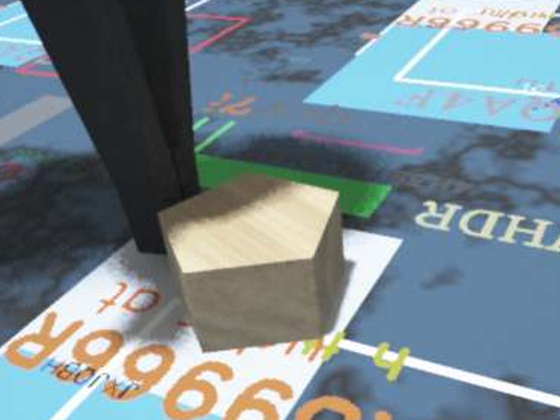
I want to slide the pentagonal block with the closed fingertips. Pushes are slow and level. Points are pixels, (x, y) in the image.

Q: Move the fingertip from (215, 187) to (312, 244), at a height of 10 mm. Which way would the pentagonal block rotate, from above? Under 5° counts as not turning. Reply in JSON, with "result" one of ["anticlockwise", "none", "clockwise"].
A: {"result": "clockwise"}

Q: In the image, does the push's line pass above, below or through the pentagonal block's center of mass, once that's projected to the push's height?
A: Above it

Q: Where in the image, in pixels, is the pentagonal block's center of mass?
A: (255, 258)

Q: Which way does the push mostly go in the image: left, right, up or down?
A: right
